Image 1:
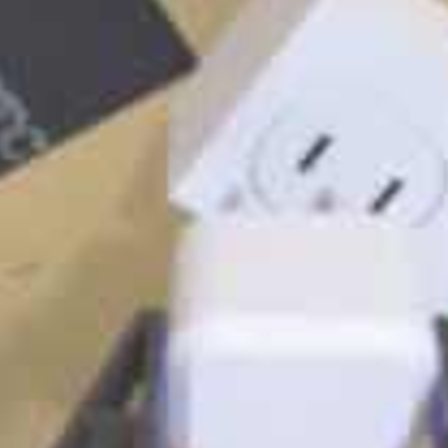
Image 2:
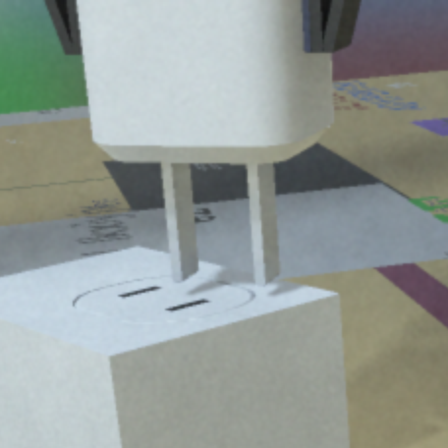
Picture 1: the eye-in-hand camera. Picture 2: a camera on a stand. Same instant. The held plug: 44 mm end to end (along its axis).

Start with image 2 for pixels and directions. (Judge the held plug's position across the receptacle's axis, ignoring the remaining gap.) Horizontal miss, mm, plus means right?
9.4 mm
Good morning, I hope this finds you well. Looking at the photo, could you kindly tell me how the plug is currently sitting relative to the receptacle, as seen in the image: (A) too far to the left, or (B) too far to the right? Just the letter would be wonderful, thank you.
B
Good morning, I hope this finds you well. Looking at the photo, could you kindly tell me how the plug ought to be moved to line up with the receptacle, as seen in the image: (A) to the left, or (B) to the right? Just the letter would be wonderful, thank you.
A
